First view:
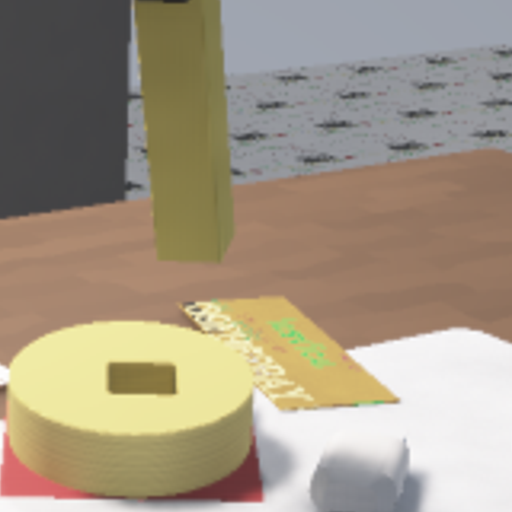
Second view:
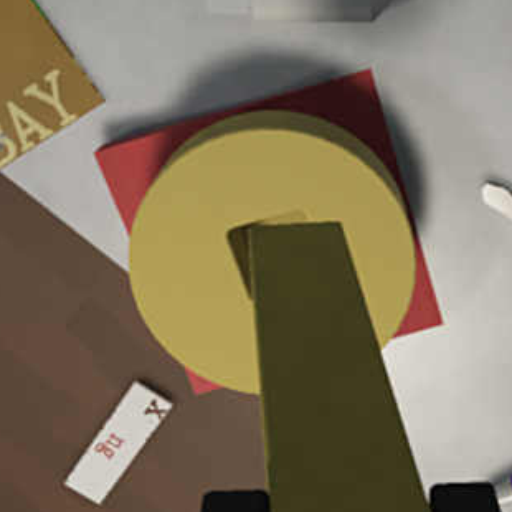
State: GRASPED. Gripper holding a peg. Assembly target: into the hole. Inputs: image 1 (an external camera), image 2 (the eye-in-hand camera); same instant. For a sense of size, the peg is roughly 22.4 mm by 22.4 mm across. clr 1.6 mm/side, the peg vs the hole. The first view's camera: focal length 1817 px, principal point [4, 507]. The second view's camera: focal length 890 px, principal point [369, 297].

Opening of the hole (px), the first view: [142, 377]
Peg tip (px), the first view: [196, 246]
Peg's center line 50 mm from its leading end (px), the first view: [185, 110]
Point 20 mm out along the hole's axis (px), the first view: [144, 328]
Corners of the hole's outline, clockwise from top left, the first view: [107, 361], [176, 362], [178, 394], [107, 393]
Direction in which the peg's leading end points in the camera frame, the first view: [0.13, 0.80, 0.58]
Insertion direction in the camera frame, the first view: [0.01, 0.85, 0.53]
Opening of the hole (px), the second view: [277, 256]
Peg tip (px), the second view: [296, 265]
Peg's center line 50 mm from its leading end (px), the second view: [317, 378]
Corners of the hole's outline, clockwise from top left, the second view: [224, 230], [303, 207], [328, 281], [251, 303]
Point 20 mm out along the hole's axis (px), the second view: [273, 280]
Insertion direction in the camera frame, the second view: [-0.05, -0.39, 0.92]
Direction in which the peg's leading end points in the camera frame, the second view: [-0.15, -0.47, 0.87]
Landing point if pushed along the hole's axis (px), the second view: [302, 196]
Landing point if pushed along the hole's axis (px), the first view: [188, 395]

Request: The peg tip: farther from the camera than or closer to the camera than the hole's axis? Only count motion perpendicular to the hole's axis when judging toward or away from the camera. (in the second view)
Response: Closer

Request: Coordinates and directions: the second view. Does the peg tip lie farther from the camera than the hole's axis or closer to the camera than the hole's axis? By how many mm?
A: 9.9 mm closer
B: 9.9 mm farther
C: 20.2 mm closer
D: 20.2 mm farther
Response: C

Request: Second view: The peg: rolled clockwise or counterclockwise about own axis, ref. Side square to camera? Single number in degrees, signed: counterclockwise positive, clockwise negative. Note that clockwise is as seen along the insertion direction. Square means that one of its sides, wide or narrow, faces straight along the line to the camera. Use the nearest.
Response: -7.5

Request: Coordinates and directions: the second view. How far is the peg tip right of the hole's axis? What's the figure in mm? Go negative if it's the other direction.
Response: +5.5

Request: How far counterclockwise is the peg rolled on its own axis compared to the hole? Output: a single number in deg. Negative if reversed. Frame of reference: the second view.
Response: -16.2

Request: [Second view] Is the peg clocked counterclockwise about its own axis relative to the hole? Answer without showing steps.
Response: No

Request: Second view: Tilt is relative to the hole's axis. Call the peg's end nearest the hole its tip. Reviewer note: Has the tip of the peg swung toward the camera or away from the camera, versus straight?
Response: The tip has swung 4.5° toward the camera.

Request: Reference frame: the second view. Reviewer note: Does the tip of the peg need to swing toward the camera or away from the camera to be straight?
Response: The tip needs to swing 4.5° away from the camera.

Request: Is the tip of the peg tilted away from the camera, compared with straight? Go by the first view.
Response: Yes
